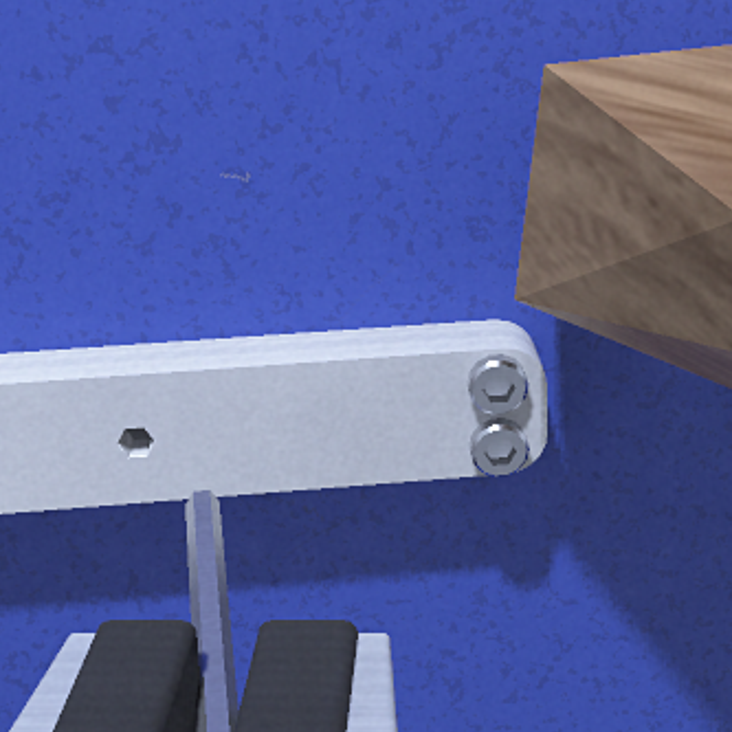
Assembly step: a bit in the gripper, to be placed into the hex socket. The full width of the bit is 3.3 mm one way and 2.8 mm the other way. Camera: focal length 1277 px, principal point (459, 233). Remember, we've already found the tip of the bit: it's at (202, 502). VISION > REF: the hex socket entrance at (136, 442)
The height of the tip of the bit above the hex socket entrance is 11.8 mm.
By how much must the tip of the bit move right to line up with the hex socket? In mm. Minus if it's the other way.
-7.8
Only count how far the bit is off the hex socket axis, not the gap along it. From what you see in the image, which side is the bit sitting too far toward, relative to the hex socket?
The right
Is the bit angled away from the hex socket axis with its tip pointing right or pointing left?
left
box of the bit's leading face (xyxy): [186, 488, 218, 515]
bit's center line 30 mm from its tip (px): (216, 708)
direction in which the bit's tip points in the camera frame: [-0.22, -0.34, 0.91]
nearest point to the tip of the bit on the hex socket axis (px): (119, 501)
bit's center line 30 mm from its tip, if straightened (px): (167, 708)
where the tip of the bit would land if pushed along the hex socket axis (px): (211, 443)
